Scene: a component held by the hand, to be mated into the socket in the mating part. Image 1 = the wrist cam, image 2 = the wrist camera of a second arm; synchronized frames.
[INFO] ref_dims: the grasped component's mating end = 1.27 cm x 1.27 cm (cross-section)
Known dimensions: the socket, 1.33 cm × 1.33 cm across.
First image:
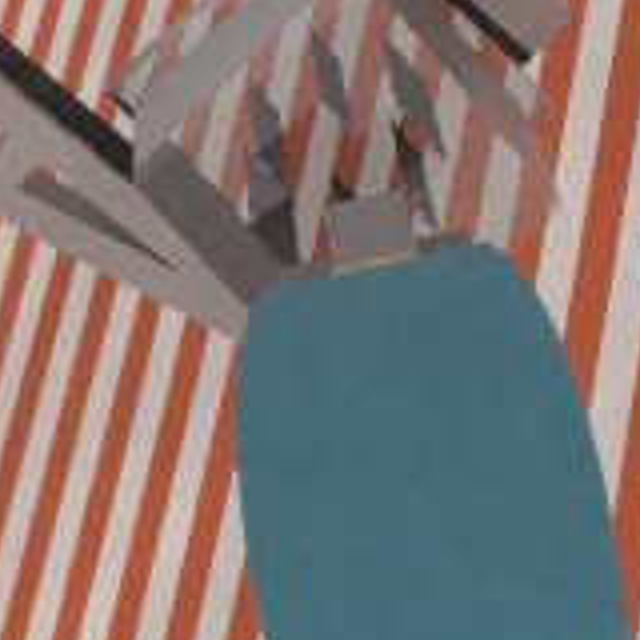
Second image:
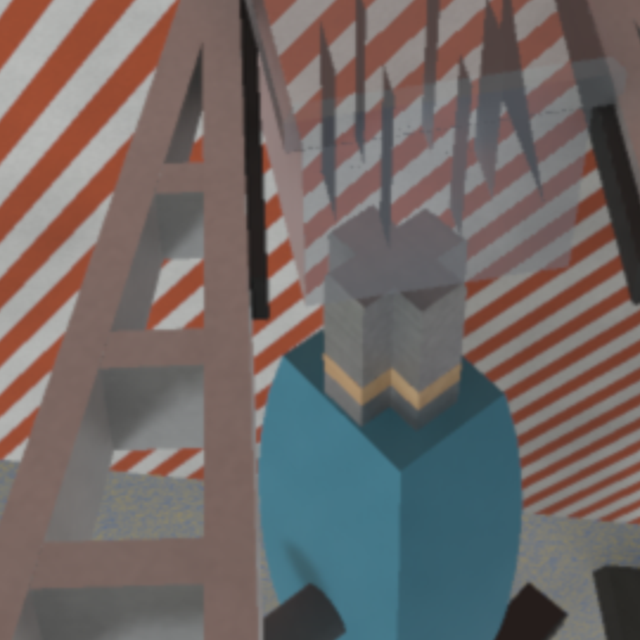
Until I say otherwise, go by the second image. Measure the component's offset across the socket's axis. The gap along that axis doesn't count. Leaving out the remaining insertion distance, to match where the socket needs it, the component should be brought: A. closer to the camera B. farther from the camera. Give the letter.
A
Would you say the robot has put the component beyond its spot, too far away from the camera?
Yes
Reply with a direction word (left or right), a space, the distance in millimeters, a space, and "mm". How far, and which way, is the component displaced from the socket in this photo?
left 1 mm
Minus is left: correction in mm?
1 mm
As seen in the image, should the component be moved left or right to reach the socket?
Right
